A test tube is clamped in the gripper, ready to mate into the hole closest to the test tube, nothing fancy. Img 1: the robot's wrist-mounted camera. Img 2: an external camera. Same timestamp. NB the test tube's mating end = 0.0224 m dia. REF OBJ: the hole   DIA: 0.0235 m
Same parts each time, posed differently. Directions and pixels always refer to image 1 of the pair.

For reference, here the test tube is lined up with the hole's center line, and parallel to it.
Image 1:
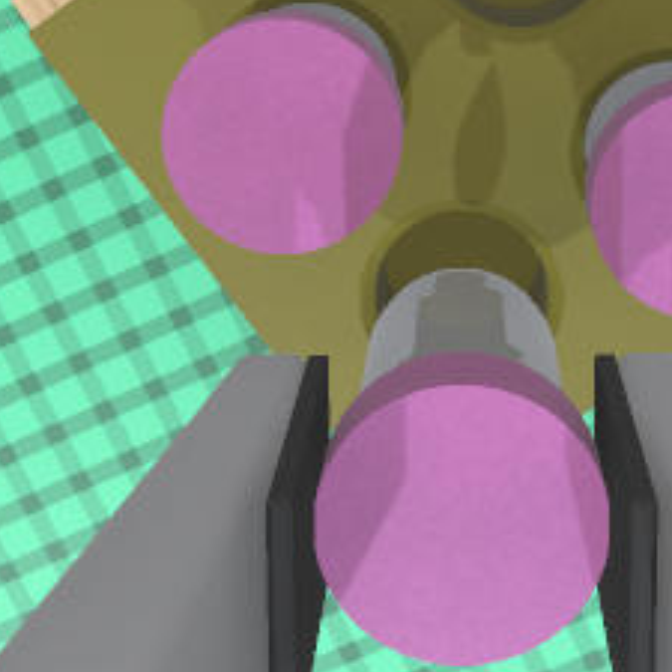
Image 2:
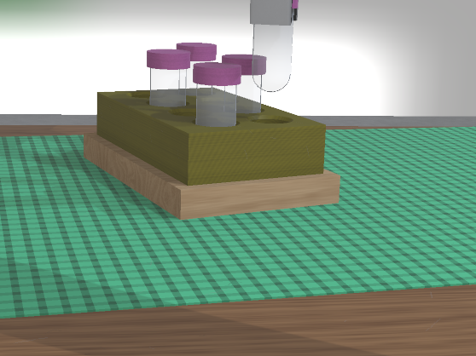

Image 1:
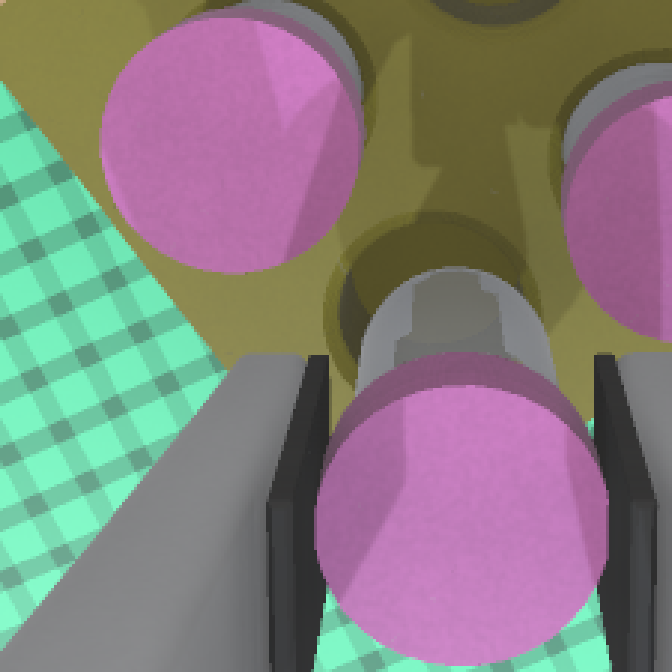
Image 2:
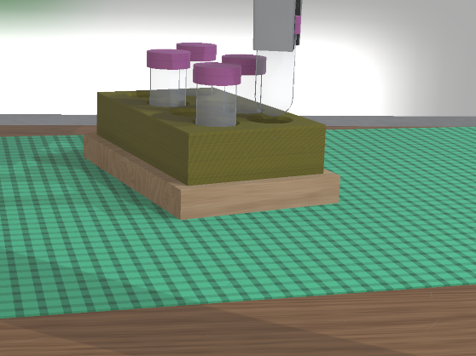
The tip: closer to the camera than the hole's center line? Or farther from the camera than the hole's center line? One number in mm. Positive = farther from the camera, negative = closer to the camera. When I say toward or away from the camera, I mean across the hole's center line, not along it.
1.6
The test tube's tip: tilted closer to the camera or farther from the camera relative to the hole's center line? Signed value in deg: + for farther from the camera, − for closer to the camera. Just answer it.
0.0
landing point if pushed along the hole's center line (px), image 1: (454, 330)
